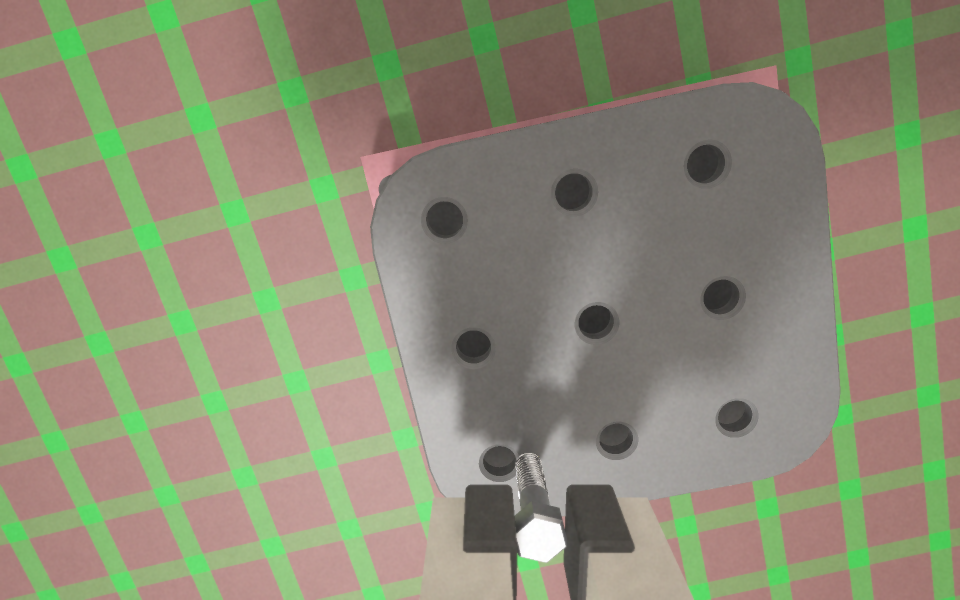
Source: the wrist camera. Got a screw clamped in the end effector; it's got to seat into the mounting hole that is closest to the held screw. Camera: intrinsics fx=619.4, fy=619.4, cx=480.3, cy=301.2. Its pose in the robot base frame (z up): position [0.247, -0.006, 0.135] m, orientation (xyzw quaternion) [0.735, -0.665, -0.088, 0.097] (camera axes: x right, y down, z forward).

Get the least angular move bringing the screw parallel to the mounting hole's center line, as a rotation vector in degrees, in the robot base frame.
[-1, 0, 0]
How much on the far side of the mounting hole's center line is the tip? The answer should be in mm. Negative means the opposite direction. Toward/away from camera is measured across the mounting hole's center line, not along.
0
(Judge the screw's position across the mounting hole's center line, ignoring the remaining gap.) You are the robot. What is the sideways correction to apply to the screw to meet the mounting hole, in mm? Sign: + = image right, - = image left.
-5 mm
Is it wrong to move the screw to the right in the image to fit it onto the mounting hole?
Yes
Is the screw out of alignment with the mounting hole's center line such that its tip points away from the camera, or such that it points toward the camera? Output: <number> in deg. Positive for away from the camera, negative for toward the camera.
-0.2
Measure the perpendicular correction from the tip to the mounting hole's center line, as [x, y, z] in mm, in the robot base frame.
[-1.4, 5.1, 0.0]
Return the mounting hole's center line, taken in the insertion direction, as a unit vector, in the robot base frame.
[0.00, 0.00, -1.00]
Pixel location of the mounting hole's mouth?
(499, 463)
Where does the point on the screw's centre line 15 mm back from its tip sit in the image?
(535, 511)
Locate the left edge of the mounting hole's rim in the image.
(483, 464)
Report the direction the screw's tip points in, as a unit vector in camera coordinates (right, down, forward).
[-0.01, -0.26, 0.97]
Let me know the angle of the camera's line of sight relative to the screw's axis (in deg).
30.2
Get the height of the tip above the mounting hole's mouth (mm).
2
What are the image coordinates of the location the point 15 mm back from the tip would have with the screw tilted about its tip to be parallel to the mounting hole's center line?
(535, 511)
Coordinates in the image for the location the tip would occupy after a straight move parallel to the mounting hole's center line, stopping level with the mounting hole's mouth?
(527, 459)
